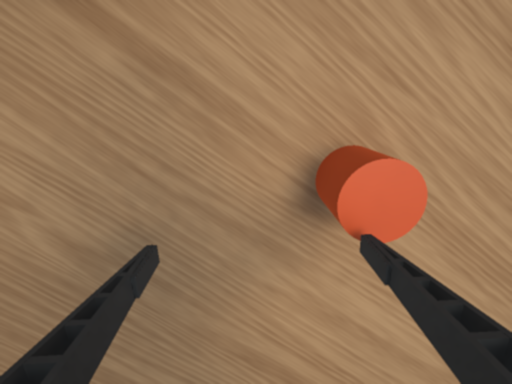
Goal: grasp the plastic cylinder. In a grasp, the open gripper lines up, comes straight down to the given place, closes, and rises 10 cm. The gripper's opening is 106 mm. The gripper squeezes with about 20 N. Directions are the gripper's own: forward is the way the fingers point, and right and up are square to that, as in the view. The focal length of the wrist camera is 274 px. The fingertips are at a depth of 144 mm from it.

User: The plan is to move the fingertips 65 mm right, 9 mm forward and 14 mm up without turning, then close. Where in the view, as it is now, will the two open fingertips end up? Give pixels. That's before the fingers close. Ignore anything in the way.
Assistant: (280, 216) and (472, 206)

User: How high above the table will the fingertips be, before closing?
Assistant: 46 mm

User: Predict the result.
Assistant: It's held firmly, and lifts cleanly.
